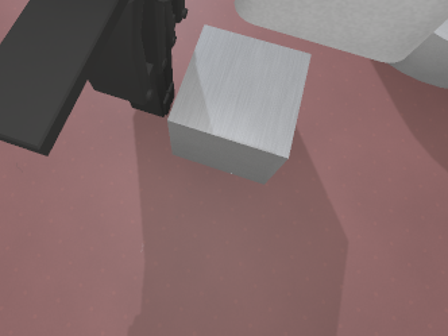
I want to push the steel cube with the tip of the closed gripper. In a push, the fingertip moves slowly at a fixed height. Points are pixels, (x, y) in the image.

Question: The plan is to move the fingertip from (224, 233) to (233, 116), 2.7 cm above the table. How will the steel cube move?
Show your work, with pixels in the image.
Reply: In the image, it goes mostly up.
The center of mass is at (235, 108).
The push's line passes through the center of mass.
Pushing up, through the center of mass, slides it with almost no turn.
Answer: It slides along with almost no turn.
